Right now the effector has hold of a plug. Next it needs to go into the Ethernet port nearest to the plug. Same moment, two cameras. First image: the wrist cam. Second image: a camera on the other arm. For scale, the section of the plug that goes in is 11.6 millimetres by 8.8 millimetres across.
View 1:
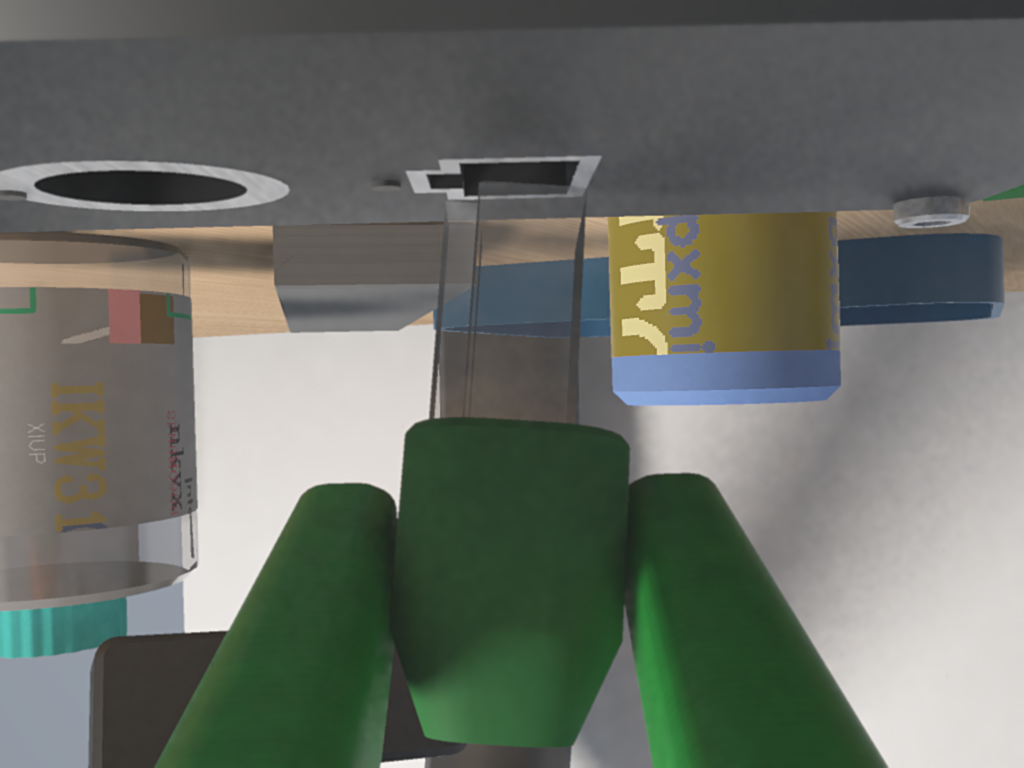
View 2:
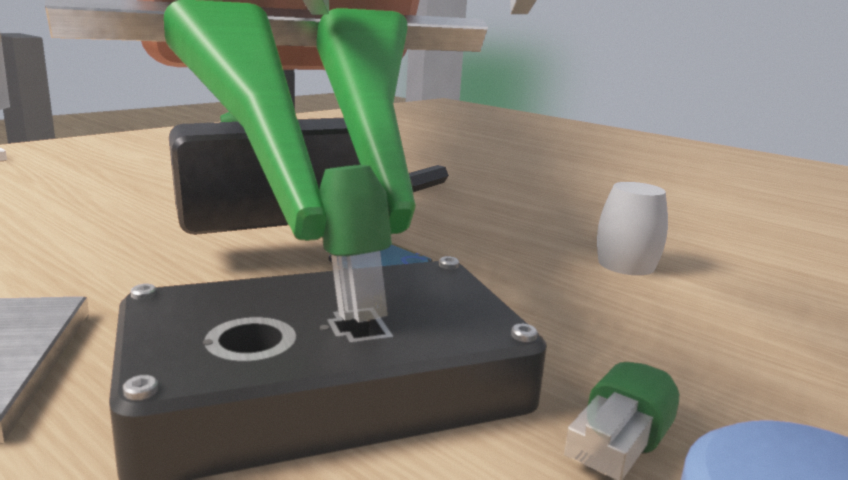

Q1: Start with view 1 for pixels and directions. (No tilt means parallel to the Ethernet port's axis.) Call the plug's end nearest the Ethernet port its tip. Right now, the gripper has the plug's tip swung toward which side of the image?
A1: Right

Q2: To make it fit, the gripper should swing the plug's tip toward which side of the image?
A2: Left

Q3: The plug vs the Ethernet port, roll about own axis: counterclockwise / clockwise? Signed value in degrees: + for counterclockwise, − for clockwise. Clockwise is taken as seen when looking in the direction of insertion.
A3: 1

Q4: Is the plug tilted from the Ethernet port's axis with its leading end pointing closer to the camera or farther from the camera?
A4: farther

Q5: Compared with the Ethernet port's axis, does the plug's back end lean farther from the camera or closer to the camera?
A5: closer
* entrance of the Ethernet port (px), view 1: (517, 179)
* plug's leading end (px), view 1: (530, 216)
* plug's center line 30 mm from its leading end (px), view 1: (502, 685)
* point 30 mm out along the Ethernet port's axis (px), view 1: (530, 632)
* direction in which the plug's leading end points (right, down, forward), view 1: [0.06, -0.98, 0.21]
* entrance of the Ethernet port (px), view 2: (362, 324)
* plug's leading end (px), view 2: (365, 313)
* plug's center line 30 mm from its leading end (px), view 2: (349, 181)
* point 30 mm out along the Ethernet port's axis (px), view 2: (366, 196)
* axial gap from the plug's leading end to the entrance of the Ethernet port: 2.5 mm
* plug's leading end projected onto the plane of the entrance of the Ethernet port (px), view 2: (365, 323)
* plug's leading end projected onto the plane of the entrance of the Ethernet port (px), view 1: (529, 178)

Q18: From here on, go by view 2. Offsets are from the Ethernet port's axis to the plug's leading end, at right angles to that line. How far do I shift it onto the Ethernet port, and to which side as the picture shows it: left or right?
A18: 0.8 mm to the left
